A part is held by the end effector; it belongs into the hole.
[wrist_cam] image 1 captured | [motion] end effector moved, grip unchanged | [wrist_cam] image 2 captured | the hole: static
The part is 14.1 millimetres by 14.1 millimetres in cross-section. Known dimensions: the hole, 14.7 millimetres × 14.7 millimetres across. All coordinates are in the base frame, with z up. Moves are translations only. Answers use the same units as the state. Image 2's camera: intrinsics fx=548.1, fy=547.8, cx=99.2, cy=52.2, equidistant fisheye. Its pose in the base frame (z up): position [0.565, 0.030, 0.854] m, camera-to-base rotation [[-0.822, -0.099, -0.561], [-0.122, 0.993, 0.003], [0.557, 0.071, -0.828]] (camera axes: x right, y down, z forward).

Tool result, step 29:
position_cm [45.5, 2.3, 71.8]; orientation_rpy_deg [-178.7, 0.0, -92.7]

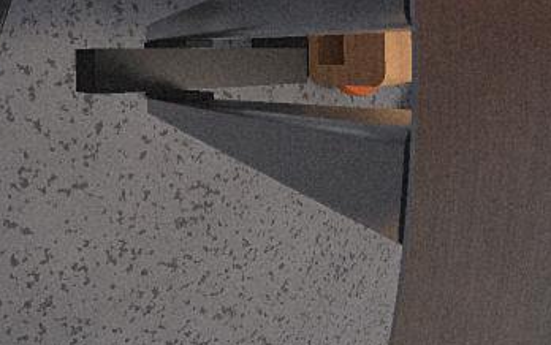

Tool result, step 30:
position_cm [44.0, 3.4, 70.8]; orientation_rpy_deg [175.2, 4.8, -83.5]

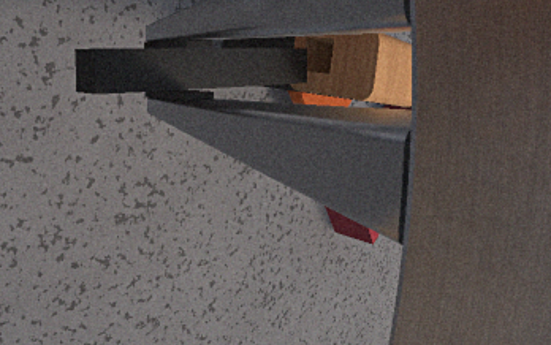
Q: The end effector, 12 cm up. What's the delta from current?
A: [0.0, 0.0, 12.0]
